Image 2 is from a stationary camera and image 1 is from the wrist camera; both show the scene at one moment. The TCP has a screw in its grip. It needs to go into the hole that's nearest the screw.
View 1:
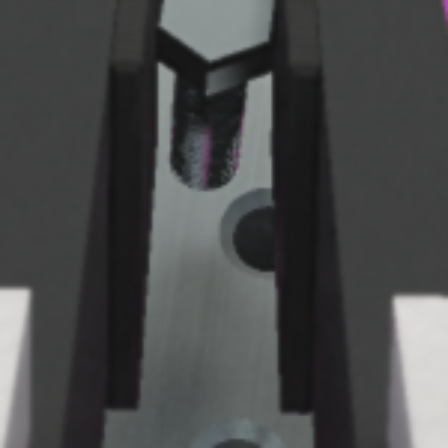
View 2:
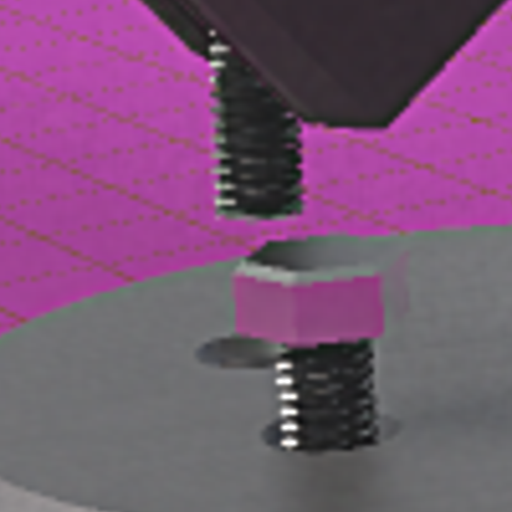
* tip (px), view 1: (204, 160)
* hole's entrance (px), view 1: (269, 232)
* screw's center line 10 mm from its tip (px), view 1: (211, 79)
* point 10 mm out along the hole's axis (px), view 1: (274, 149)
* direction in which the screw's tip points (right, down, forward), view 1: [-0.04, 0.51, 0.86]
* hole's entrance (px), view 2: (260, 350)
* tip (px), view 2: (259, 213)
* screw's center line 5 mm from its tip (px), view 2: (256, 95)
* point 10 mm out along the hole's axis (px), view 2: (244, 124)
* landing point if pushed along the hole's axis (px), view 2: (271, 373)
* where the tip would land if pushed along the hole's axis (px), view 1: (203, 218)
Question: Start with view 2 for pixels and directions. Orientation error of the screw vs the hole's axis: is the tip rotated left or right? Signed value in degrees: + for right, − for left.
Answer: -2
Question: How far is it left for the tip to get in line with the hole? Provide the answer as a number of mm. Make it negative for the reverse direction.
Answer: 0.4
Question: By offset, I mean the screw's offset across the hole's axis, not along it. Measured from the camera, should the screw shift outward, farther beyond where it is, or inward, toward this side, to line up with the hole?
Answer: Outward
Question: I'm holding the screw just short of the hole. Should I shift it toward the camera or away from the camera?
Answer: I should shift it away from the camera.
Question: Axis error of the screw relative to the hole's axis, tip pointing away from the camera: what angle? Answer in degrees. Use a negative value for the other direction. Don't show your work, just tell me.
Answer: -3
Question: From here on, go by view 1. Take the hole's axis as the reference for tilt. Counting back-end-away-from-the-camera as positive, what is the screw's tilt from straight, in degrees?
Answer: -3 degrees
